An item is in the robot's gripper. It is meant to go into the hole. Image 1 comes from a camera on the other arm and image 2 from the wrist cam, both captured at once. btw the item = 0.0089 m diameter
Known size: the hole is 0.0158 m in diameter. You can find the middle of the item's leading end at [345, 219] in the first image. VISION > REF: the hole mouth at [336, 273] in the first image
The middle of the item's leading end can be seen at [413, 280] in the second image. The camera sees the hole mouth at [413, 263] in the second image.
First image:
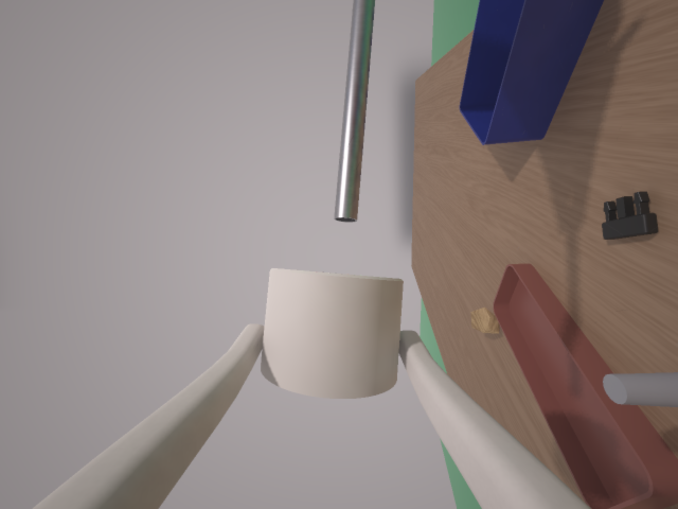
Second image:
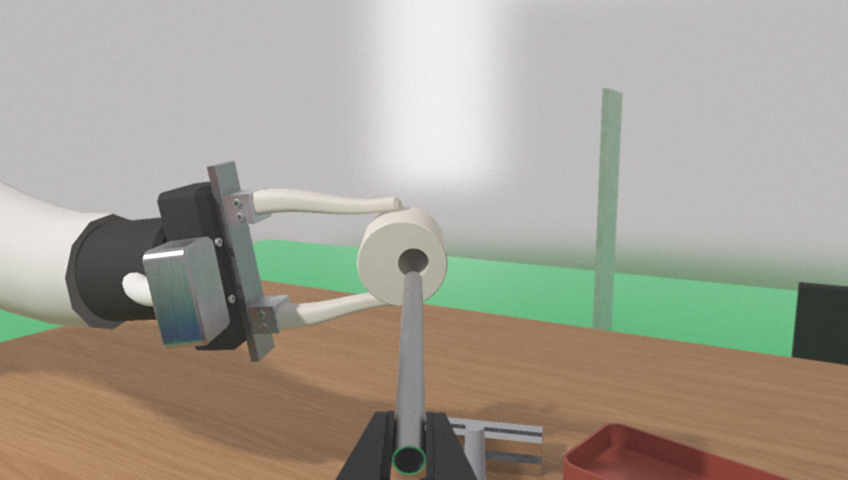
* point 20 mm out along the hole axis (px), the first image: [340, 220]
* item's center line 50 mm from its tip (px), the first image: [356, 94]
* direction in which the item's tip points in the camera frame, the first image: [-0.09, 0.99, -0.08]
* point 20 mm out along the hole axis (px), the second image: [412, 276]
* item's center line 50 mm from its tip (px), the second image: [412, 324]
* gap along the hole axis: 20.4 mm
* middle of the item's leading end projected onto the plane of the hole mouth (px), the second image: [413, 266]
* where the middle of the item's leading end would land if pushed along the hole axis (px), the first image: [341, 273]
